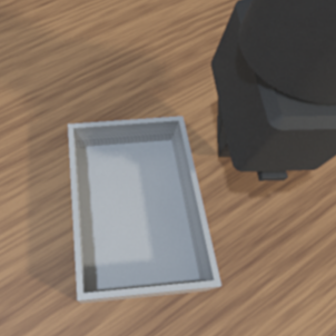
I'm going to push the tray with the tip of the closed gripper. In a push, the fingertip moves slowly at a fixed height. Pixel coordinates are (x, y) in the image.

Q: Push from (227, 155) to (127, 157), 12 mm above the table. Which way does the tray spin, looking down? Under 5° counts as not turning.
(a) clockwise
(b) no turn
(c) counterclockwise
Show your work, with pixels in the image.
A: In the image, it goes mostly left.
The center of mass is at (133, 206).
The push's line passes above the center of mass.
Pushing left, above the center of mass, turns it counterclockwise.
Answer: c
